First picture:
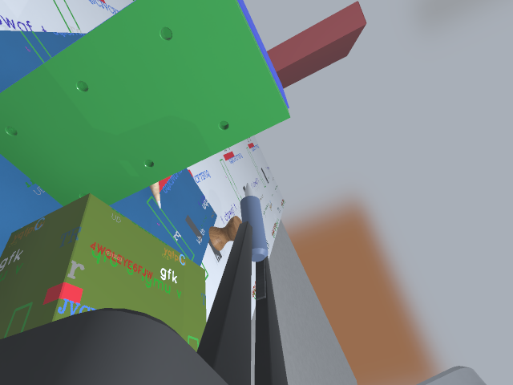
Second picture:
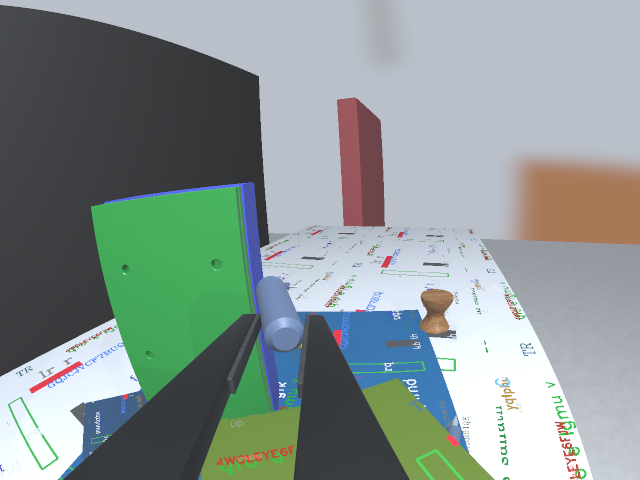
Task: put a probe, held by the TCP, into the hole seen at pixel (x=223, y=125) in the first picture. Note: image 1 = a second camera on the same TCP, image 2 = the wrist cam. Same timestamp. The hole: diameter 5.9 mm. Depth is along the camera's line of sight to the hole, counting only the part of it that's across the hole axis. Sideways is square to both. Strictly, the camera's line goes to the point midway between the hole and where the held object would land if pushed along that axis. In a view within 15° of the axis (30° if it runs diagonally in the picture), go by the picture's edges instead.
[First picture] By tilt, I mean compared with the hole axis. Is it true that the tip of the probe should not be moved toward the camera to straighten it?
Yes

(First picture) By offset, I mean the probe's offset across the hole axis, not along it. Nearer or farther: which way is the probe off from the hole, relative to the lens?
Farther

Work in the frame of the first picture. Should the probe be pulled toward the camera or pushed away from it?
pulled

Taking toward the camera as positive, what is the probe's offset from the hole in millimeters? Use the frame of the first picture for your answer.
-25.5 mm

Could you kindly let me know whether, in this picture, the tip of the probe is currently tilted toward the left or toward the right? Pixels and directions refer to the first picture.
The tip is tilted toward the left.

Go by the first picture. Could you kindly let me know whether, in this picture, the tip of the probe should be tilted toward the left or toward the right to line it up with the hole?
The tip should be tilted toward the right.

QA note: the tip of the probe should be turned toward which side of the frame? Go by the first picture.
Right

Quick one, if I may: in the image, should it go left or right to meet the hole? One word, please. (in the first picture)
left

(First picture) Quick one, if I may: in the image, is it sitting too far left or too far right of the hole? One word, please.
right
